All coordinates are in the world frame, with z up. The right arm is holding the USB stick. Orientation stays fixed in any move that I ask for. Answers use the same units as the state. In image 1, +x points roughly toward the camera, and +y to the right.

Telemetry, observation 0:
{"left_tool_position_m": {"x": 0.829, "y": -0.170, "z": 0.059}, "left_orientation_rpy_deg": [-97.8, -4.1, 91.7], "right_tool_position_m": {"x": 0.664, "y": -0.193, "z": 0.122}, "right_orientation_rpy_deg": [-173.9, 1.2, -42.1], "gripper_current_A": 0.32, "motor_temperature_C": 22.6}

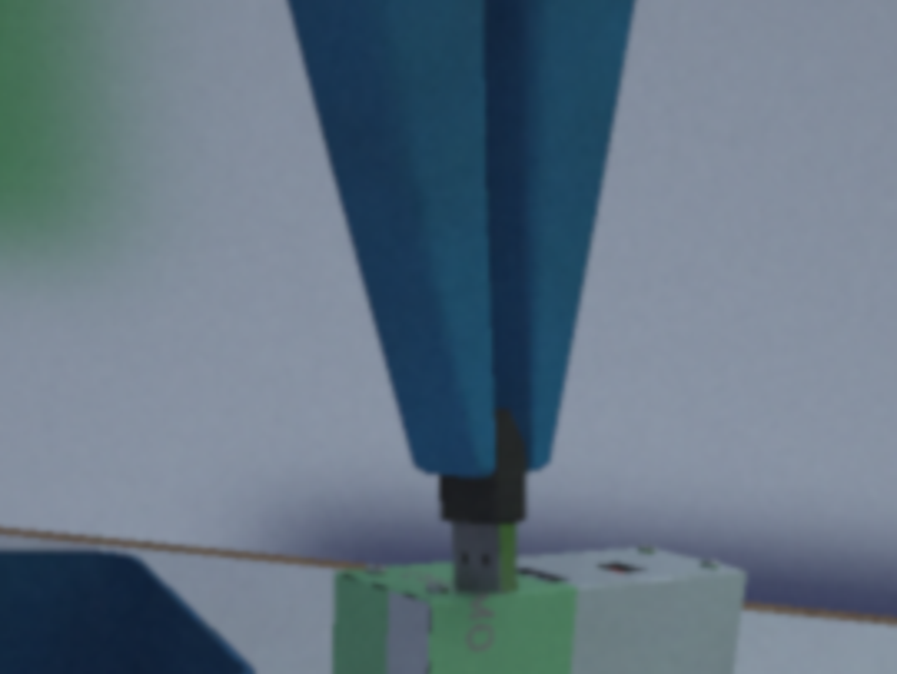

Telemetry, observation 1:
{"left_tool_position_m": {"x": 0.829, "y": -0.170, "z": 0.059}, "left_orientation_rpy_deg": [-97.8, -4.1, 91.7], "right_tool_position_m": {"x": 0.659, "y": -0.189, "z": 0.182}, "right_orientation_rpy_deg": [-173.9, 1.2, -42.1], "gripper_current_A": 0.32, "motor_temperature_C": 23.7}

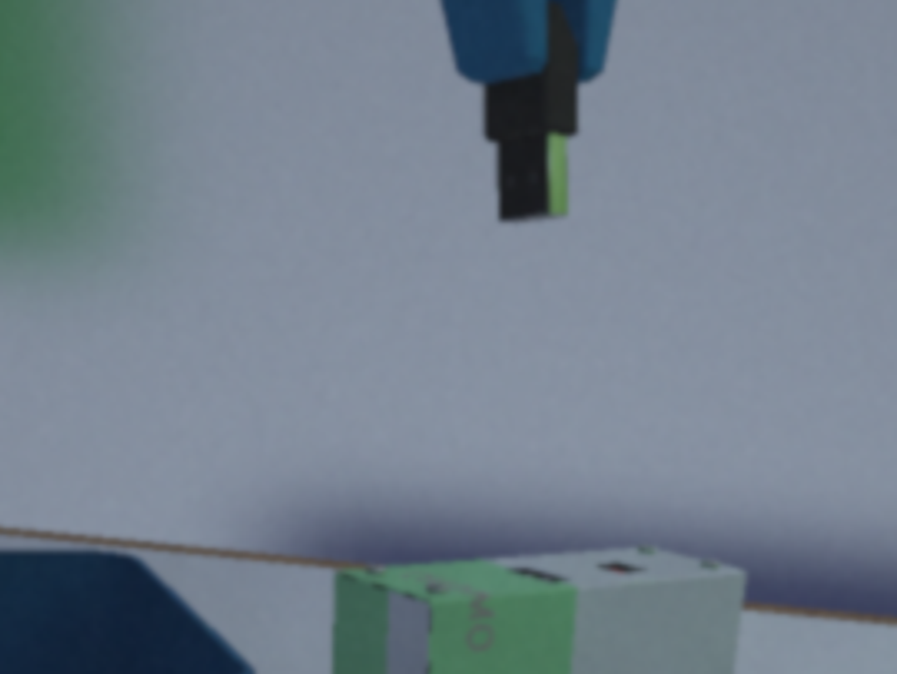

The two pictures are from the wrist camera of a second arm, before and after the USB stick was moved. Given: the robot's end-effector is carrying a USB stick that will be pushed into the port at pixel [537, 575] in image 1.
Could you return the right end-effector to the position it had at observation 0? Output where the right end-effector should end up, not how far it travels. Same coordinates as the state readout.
{"x": 0.664, "y": -0.193, "z": 0.122}
